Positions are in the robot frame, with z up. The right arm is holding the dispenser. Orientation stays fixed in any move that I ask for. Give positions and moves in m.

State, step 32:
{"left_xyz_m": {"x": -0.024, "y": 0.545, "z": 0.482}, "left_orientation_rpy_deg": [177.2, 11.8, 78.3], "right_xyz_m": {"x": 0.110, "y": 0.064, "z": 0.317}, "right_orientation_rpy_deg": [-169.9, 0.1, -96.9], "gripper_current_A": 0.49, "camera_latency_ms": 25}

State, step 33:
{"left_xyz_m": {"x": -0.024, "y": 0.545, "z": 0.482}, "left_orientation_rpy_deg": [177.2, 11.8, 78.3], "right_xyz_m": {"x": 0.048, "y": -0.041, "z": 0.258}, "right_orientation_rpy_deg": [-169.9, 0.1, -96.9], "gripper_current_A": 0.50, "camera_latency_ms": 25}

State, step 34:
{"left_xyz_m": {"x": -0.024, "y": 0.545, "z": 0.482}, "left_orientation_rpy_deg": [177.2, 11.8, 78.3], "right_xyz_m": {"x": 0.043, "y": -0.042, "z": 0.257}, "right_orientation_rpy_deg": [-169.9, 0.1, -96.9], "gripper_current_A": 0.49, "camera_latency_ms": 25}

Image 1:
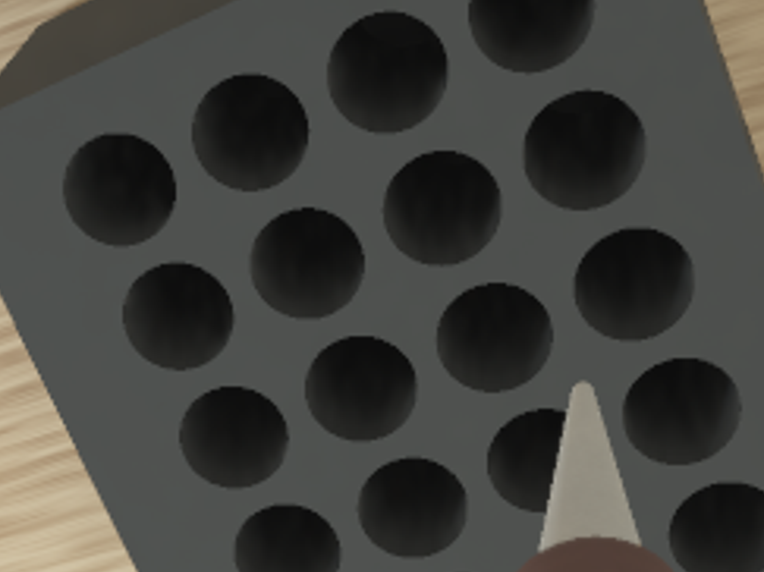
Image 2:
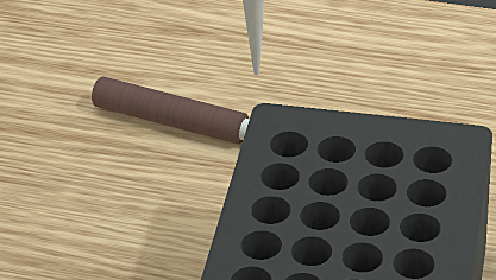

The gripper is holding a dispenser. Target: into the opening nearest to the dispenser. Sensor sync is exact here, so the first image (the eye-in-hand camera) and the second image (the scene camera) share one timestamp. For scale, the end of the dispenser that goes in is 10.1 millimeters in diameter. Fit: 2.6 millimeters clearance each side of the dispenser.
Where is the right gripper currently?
{"x": 0.043, "y": -0.042, "z": 0.257}

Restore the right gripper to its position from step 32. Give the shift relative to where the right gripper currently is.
{"x": 0.067, "y": 0.106, "z": 0.060}

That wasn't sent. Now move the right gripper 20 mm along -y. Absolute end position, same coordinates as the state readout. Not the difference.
{"x": 0.043, "y": -0.062, "z": 0.257}
